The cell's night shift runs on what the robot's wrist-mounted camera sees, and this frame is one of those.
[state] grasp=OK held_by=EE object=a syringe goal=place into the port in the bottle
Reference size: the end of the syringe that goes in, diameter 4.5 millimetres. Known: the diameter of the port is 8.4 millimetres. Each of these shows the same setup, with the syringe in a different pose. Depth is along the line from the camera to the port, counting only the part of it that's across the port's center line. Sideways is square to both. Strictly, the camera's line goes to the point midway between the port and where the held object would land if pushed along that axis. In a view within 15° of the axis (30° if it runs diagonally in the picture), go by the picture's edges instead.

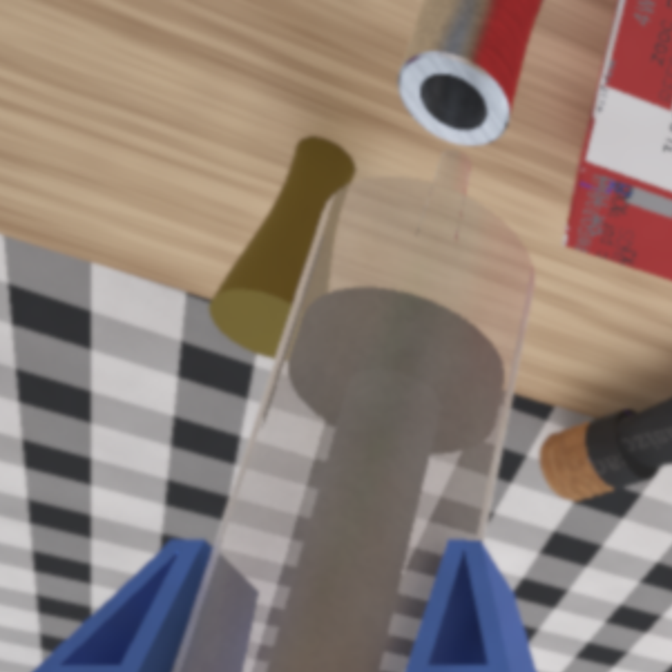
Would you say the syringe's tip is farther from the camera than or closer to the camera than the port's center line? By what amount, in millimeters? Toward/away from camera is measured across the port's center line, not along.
farther, 0.6 mm
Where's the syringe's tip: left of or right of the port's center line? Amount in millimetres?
right, 2.1 mm
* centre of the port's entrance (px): (453, 102)

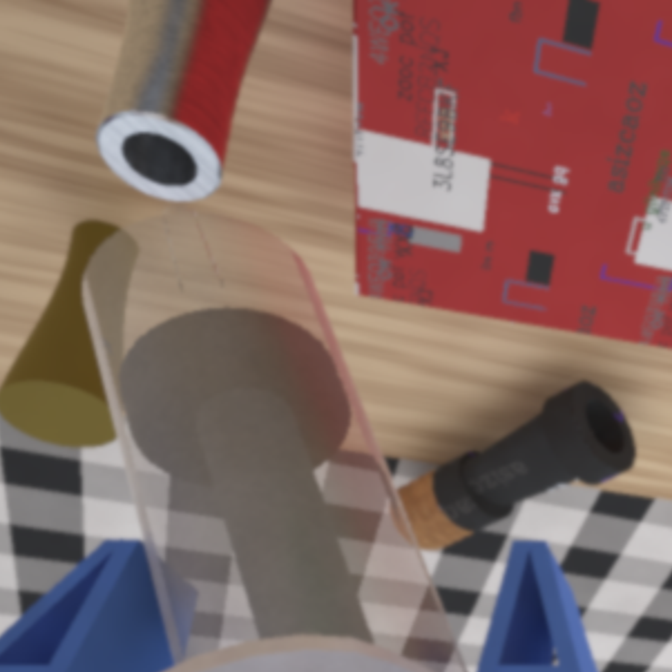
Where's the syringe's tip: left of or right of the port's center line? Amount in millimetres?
right, 3.2 mm
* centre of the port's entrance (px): (160, 160)

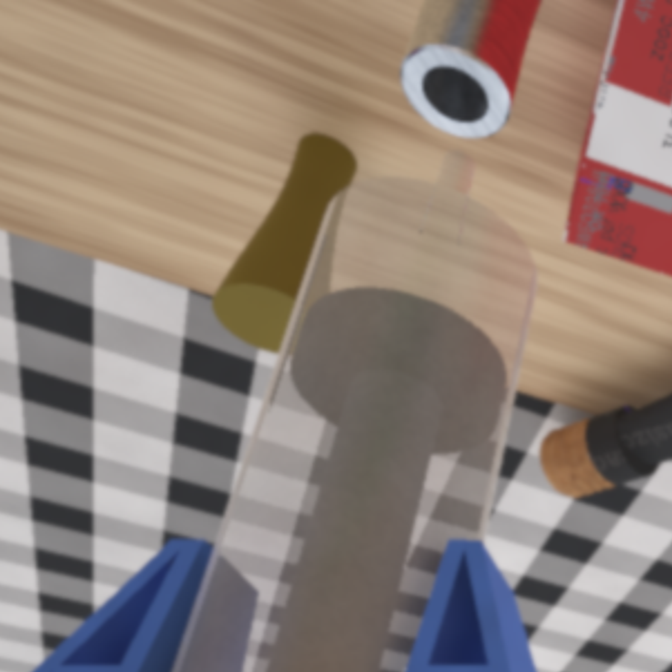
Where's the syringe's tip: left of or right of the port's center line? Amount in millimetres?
right, 2.5 mm
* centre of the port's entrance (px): (455, 95)

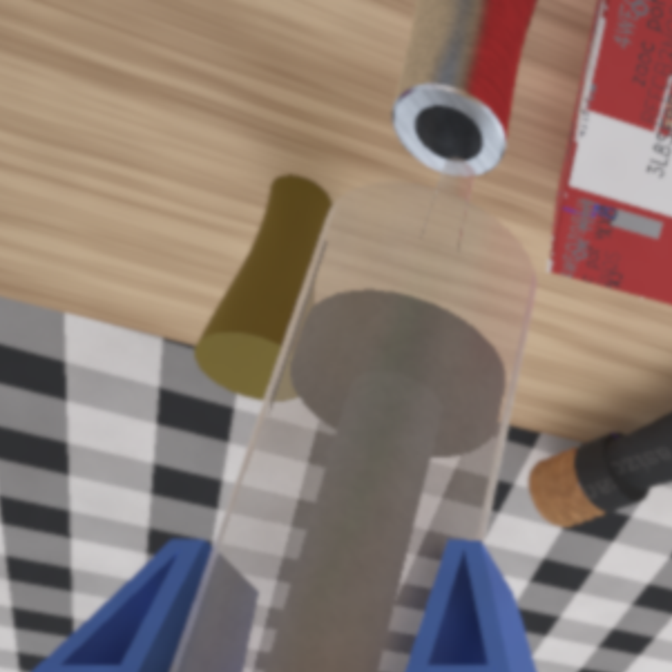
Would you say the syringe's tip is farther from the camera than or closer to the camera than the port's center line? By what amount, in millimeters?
farther, 0.9 mm
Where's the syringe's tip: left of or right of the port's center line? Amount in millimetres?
right, 2.0 mm
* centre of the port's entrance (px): (449, 134)

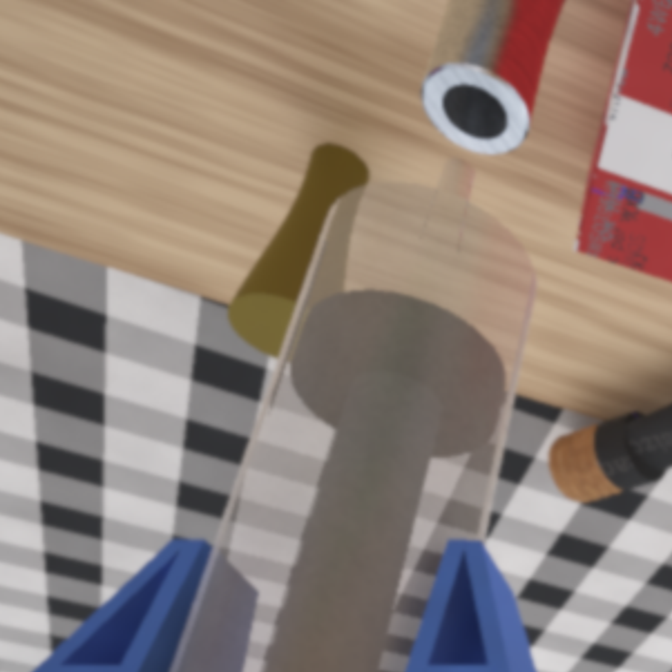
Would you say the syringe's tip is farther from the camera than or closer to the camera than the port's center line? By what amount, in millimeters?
0.0 mm
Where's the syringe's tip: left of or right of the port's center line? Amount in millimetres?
0.0 mm
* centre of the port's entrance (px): (475, 112)

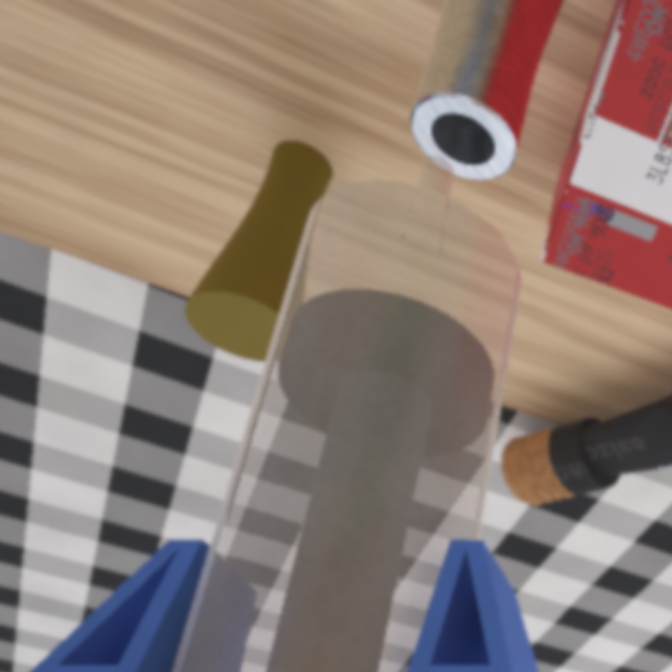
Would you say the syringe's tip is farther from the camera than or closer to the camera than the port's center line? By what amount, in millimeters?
closer, 3.9 mm
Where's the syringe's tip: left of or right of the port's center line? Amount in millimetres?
left, 1.9 mm
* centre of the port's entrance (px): (463, 139)

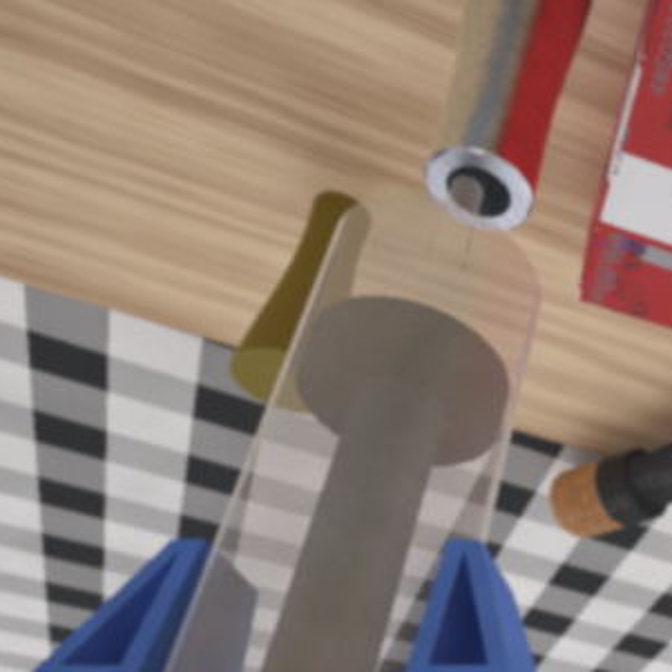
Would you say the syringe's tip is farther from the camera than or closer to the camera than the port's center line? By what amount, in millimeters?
closer, 1.8 mm
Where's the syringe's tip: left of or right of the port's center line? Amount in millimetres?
left, 1.4 mm
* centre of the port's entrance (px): (478, 192)

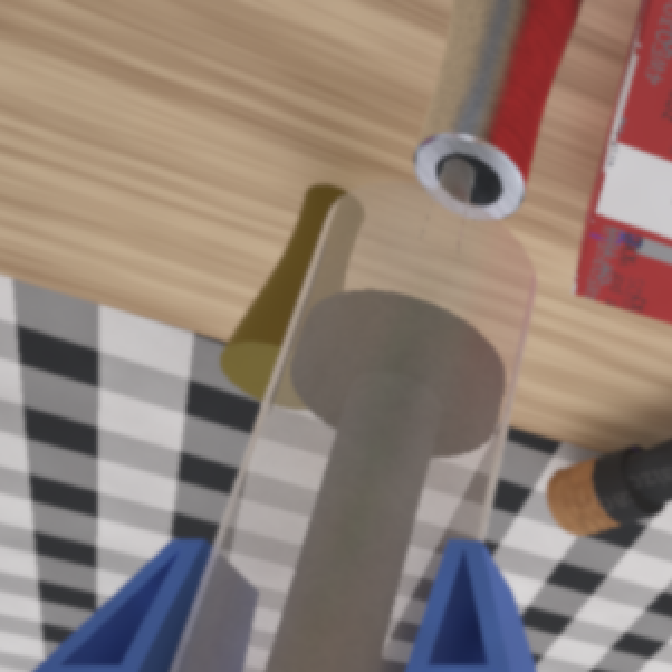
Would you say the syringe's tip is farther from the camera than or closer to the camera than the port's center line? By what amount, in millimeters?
closer, 1.3 mm
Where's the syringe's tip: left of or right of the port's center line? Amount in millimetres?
left, 1.4 mm
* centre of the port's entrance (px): (469, 180)
